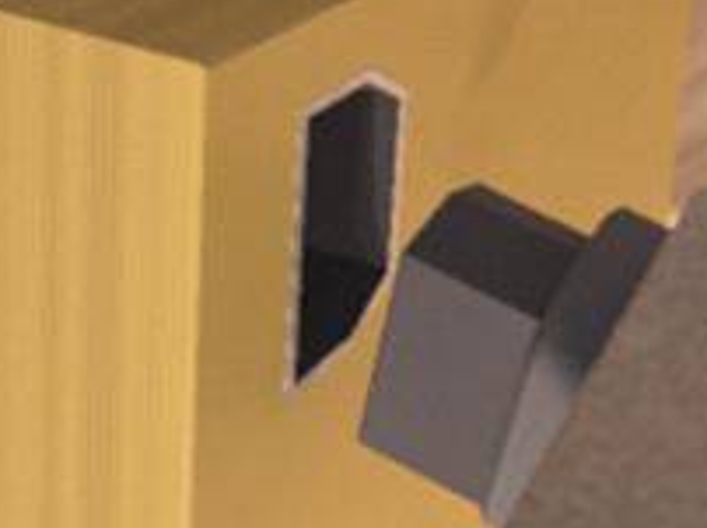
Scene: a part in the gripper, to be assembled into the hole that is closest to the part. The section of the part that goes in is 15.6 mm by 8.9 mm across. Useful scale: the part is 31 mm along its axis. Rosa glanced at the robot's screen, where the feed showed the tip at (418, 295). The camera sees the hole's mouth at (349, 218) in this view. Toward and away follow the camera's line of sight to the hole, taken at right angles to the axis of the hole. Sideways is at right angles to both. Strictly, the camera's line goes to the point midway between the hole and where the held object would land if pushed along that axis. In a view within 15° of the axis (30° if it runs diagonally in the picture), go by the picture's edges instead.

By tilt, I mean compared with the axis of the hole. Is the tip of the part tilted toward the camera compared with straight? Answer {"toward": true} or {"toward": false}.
{"toward": true}
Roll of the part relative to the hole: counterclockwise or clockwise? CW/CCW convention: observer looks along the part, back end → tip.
counterclockwise
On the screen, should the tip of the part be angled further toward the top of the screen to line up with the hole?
No
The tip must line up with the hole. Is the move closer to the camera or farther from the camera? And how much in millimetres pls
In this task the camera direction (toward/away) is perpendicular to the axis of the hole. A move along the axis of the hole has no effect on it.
2.6 mm closer
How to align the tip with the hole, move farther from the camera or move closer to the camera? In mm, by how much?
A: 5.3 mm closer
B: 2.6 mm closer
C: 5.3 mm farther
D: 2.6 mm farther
B
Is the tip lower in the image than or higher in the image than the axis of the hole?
lower
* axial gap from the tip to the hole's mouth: 4.4 mm
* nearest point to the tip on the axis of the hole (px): (417, 237)
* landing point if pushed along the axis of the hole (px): (351, 275)
